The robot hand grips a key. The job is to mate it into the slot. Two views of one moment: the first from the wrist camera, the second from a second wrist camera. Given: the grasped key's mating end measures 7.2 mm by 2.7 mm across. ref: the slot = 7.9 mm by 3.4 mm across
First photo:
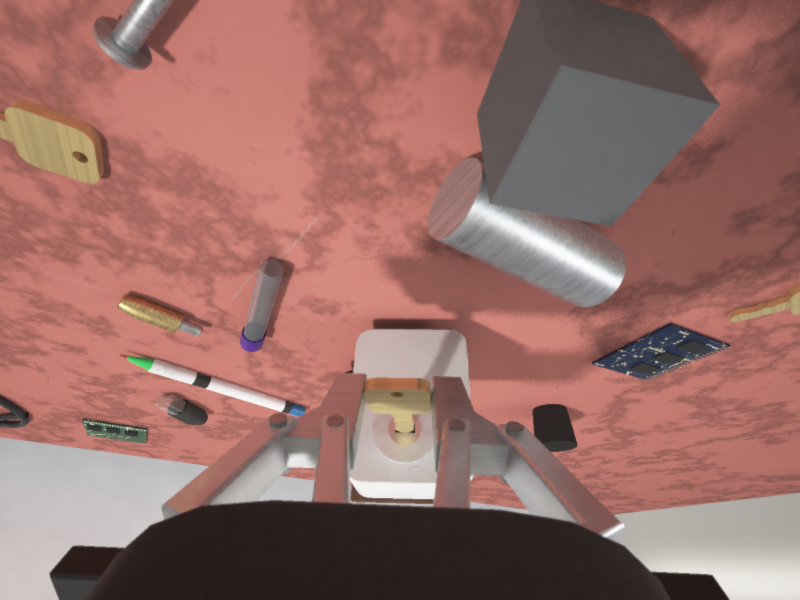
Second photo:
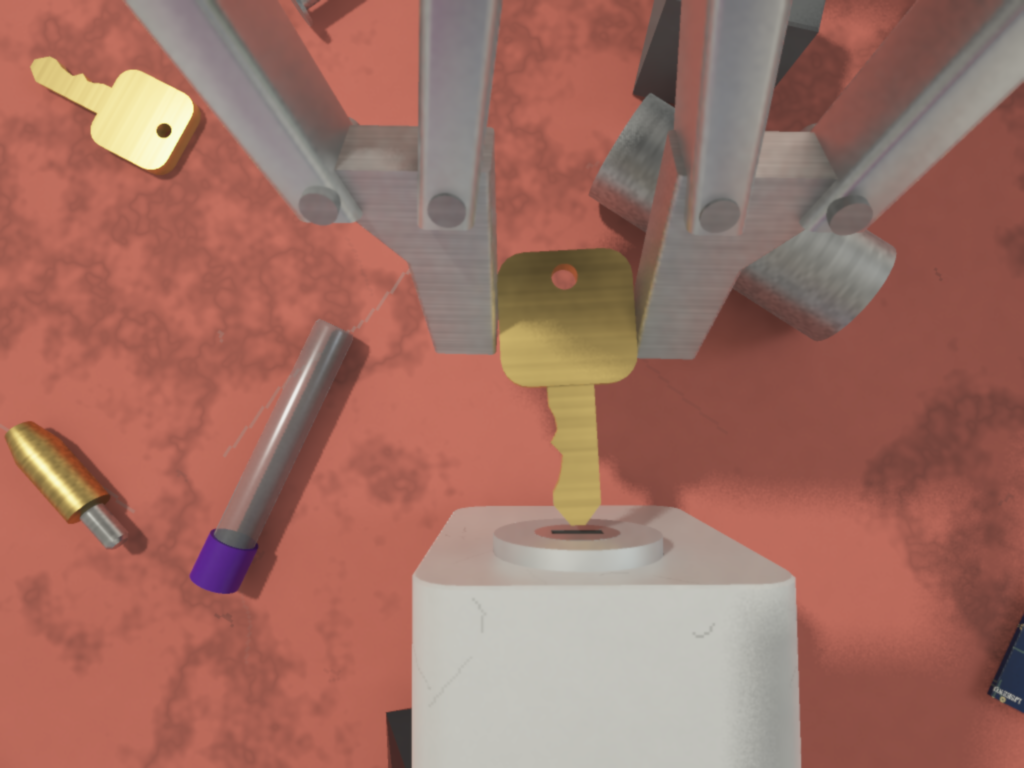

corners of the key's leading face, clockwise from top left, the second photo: [569, 522], [583, 521], [585, 524], [571, 525]
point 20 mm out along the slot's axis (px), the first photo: [403, 410]
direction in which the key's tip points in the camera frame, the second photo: [0.05, 1.00, -0.07]
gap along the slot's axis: 1.4 mm
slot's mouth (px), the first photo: [404, 428]
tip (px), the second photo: [577, 523]

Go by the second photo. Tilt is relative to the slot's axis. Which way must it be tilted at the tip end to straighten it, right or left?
left

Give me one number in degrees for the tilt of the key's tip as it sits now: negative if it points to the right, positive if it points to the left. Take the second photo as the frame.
-3°
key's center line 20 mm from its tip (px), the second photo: [570, 392]
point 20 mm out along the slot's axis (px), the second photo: [575, 401]
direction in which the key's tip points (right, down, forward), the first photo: [0.07, 0.59, 0.81]
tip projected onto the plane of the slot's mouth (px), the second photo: [577, 533]

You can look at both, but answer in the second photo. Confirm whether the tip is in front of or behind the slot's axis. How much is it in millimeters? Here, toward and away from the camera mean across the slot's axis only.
0.7 mm in front

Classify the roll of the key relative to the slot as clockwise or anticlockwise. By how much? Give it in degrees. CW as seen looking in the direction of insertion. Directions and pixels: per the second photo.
1 deg clockwise

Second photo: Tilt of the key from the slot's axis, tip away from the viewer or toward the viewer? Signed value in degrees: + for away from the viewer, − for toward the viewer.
-1
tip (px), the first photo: [404, 429]
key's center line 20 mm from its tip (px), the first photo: [401, 410]
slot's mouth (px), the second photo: [577, 532]
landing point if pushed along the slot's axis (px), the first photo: [404, 430]

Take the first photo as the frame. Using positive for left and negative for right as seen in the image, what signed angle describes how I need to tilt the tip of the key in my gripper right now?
2°

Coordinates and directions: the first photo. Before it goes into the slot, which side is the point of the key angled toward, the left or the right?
It's angled toward the right.
